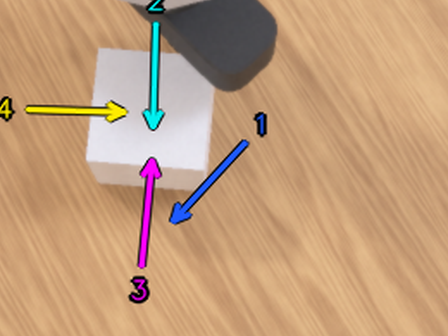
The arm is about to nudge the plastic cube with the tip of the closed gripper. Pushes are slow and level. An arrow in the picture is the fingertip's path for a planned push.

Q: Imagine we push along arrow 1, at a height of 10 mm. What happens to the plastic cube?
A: It slides, and turns clockwise by about 30° (seen from above).
